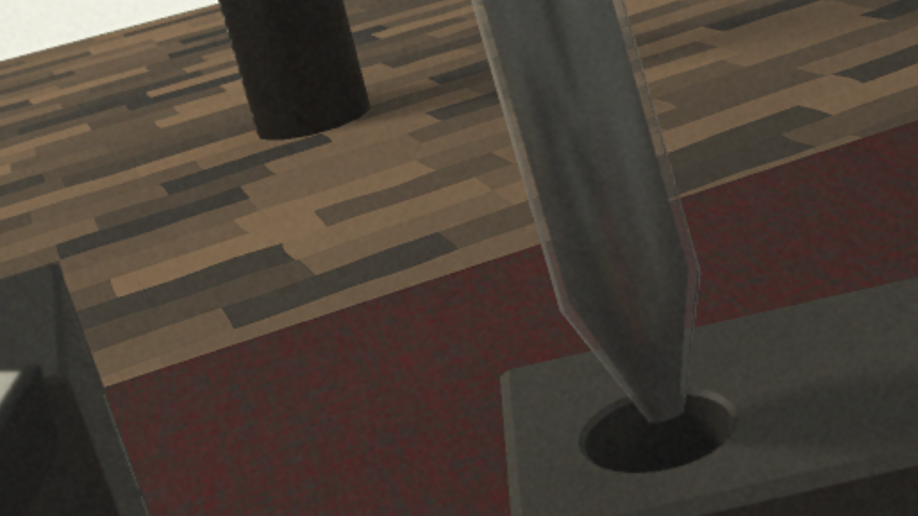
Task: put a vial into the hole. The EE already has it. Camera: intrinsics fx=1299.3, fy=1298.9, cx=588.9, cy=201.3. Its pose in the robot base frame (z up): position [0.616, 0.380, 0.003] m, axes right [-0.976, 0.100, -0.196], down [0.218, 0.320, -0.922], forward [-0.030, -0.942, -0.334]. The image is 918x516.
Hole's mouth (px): [657, 427]
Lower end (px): [666, 416]
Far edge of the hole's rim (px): [650, 392]
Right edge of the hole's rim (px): [731, 412]
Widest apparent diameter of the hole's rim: 150 px
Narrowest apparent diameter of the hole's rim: 75 px
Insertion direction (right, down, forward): [0.20, 0.92, 0.33]
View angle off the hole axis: 60.2 degrees
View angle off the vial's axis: 77.7 degrees
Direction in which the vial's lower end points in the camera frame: [0.27, 0.96, 0.04]
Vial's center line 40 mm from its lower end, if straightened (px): [601, 99]
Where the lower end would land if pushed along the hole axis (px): [669, 434]

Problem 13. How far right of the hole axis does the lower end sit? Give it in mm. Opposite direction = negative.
1.3

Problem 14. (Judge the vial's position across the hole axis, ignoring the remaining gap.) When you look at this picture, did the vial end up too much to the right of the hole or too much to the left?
right

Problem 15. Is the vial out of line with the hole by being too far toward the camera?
Yes

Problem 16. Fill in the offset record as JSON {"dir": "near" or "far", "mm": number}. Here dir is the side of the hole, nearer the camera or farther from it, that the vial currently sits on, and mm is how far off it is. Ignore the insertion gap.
{"dir": "near", "mm": 2.1}

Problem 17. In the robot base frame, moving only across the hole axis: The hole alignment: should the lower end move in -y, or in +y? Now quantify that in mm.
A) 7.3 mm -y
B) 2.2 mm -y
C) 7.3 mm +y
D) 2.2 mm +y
B

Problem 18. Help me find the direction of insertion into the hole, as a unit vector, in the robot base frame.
[0.00, 0.00, -1.00]

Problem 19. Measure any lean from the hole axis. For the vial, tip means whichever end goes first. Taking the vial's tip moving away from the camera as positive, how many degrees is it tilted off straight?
-17.0°

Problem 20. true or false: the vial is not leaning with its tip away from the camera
true

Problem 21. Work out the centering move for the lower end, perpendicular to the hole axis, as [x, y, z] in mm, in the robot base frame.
[1.2, -2.2, 0.0]

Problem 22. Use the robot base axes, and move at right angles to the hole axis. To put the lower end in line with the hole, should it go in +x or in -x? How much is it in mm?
+x, 1.2 mm
